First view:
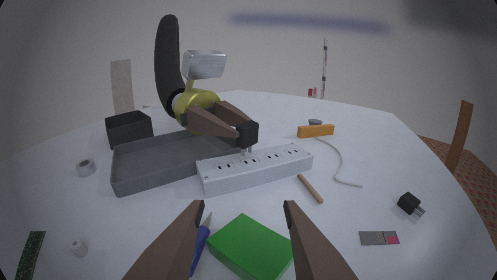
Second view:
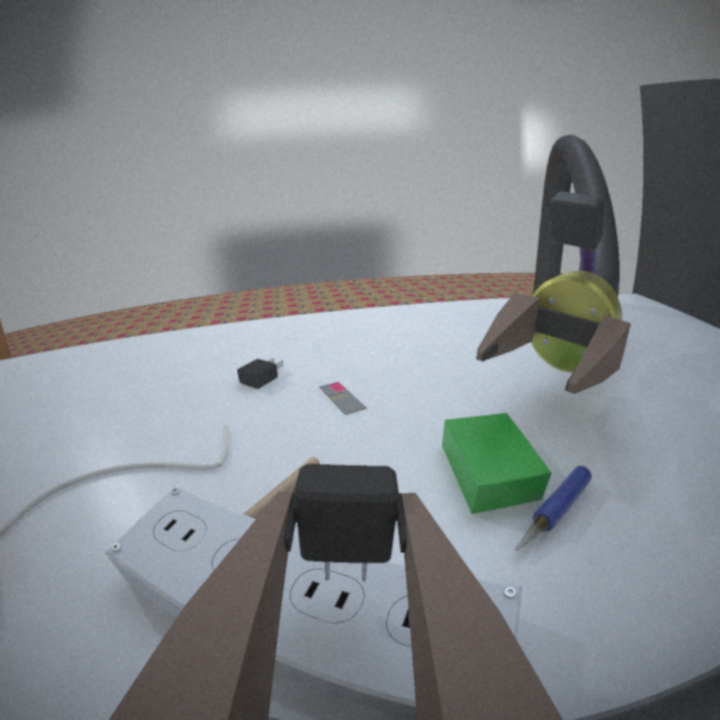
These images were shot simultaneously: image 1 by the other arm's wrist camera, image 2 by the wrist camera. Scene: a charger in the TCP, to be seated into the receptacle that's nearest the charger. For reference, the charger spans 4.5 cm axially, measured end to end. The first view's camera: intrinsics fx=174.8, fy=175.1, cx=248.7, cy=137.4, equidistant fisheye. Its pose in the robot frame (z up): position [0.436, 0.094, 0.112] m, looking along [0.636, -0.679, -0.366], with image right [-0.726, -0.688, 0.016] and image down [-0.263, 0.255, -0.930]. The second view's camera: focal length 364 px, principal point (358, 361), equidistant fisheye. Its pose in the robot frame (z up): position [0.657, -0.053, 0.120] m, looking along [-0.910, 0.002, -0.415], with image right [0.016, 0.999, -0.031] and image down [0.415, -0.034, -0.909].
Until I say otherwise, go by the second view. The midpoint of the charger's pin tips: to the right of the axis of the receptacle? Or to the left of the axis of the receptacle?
Right
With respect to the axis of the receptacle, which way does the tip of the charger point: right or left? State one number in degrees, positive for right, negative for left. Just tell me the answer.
-4
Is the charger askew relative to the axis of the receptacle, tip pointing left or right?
Left
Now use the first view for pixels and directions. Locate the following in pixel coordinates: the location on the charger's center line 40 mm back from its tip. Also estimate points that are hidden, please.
(247, 127)
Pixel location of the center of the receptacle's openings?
(249, 161)
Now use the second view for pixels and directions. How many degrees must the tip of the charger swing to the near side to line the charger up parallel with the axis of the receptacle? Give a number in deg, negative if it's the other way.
-5
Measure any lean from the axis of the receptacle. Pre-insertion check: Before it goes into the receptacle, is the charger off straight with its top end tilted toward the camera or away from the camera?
Its top end is tilted 5° away from the camera.
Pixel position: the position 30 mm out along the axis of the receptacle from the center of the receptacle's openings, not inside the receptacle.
(318, 551)
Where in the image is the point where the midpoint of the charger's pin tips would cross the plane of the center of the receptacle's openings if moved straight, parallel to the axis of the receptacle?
(347, 593)
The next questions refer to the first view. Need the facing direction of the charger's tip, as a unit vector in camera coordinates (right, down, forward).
[-0.04, 0.89, 0.46]
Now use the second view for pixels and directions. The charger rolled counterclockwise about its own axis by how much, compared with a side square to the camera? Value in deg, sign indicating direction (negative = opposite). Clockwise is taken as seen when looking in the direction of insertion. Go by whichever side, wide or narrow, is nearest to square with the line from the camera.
-1
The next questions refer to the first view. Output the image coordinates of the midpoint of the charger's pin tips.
(246, 154)
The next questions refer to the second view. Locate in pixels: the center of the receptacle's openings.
(326, 594)
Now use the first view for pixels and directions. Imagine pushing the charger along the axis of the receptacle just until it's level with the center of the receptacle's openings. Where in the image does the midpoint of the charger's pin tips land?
(246, 163)
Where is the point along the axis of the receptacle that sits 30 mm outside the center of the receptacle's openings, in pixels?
(250, 142)
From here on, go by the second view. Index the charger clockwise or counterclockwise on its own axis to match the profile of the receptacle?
Clockwise
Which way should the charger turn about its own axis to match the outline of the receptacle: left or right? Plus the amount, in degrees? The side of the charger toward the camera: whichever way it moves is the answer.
Left, 21°
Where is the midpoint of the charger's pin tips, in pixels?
(345, 574)
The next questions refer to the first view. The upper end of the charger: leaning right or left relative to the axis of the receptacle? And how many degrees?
Right, 1°
